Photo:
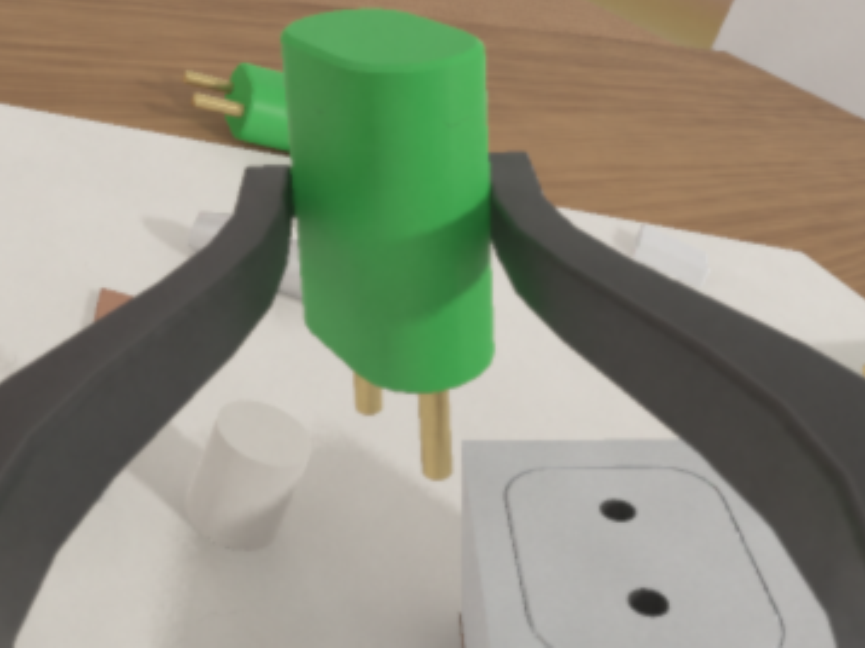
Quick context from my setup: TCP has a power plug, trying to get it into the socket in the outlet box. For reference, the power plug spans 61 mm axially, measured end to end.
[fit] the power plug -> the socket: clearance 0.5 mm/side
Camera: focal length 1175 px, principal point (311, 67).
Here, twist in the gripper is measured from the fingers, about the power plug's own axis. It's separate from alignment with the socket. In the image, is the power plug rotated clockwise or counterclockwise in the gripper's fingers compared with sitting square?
counterclockwise

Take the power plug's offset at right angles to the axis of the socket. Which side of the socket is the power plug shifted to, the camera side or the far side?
The far side, 4.6 mm.

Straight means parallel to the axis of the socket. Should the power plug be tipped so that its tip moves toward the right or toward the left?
Its tip should move toward the left.

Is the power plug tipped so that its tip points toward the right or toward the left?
Its tip points toward the right.

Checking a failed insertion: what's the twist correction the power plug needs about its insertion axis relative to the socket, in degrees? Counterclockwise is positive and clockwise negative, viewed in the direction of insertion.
-29°

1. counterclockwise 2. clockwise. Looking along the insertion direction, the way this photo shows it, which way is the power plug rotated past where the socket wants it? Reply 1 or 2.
1

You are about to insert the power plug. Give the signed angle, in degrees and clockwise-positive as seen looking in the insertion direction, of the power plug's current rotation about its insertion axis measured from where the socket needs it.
-29°

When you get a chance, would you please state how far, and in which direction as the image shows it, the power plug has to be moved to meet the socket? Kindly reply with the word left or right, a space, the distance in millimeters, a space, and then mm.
right 32.4 mm

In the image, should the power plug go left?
No

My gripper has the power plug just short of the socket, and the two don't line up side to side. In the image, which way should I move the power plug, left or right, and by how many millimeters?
Right, 32.4 mm
